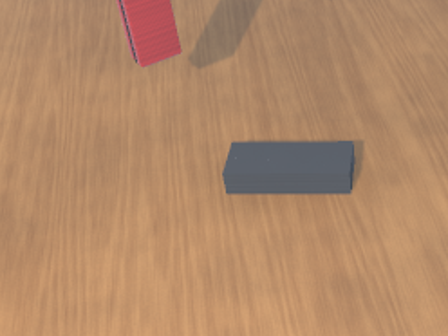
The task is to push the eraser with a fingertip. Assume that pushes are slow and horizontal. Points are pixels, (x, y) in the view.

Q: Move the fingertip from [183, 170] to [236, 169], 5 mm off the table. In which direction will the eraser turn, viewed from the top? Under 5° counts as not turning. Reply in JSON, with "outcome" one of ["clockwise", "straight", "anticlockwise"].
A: {"outcome": "straight"}
